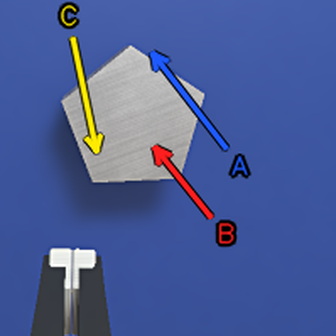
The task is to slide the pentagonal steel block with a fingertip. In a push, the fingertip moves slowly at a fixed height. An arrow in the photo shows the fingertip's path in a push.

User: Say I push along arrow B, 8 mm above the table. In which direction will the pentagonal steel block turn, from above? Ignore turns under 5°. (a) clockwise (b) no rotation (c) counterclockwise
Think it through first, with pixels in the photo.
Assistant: The push goes from (210, 216) to (155, 148).
In the photo, it goes mostly up.
The center of mass is at (130, 117).
The push's line passes through the center of mass.
Pushing up, through the center of mass, slides it with almost no turn.
Answer: b
